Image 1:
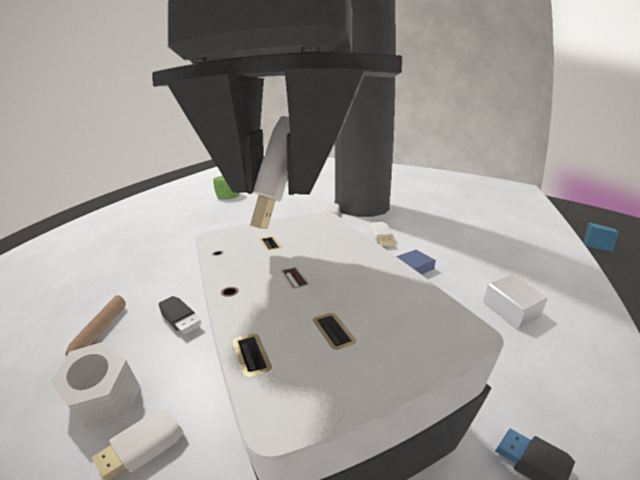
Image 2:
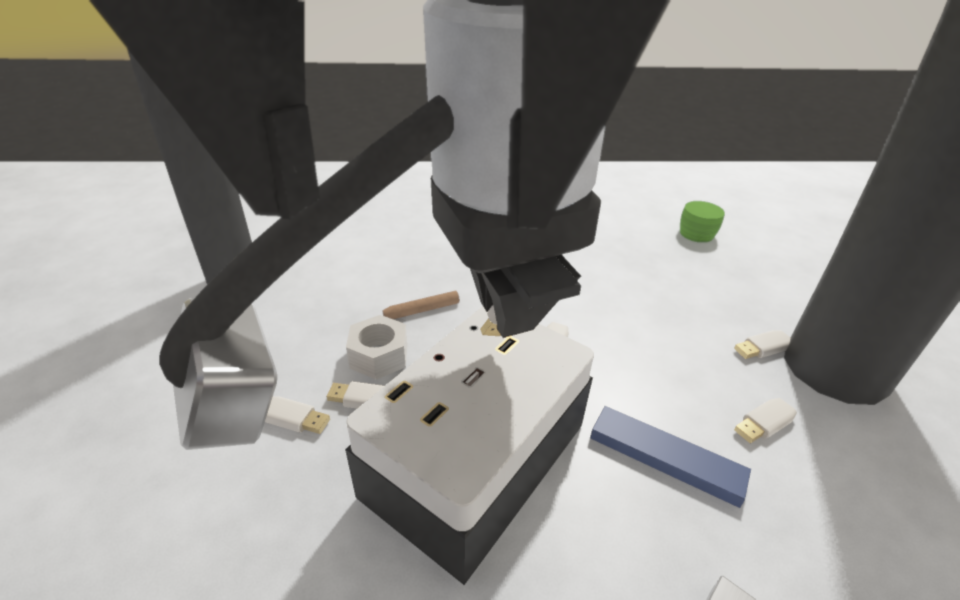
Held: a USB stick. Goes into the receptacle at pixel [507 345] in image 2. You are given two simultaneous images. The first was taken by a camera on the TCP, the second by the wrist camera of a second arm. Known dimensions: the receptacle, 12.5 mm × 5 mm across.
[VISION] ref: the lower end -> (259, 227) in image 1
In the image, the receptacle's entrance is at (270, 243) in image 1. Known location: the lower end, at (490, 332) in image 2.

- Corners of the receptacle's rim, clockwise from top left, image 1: (261, 238), (271, 236), (280, 247), (268, 250)
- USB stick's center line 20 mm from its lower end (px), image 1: (273, 178)
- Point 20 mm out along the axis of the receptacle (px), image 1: (266, 198)
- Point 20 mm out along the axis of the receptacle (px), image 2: (509, 317)
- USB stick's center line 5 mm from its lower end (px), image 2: (494, 327)
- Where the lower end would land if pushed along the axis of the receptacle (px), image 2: (489, 348)
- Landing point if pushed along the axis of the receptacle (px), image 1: (261, 254)

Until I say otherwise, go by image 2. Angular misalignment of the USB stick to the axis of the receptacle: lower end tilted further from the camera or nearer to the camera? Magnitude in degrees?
Further, 3 deg

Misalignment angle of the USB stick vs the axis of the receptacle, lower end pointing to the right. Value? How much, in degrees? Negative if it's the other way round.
-27

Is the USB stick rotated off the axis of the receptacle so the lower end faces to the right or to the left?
Left

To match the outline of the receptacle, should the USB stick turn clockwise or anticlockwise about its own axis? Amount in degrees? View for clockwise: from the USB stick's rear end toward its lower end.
Anticlockwise, 32 deg

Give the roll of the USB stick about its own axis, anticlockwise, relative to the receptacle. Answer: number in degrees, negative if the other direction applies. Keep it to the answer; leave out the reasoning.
-32

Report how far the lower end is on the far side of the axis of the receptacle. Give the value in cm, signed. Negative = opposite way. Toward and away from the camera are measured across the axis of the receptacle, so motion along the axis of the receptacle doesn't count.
-0.4

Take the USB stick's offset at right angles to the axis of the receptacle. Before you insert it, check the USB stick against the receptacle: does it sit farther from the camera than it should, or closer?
Closer

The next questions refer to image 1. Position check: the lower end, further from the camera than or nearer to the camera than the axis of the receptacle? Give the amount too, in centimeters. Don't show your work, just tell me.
Nearer, 1.0 cm

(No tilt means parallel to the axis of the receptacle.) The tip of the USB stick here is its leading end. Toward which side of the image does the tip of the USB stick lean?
Left

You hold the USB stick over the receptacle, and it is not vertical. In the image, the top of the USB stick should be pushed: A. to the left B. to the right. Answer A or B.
A
